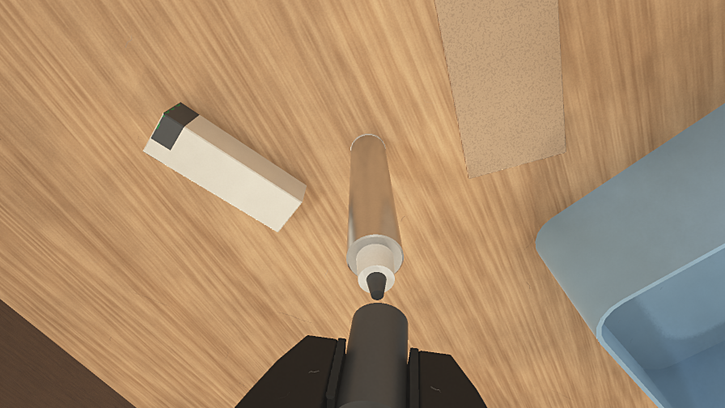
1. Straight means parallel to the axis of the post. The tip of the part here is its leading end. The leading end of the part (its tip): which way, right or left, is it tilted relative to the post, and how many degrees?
Right, 7°
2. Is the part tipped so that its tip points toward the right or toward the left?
Its tip points toward the right.
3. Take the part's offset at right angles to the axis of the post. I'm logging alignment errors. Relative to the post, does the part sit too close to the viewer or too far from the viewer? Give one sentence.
It sits too far from the viewer.
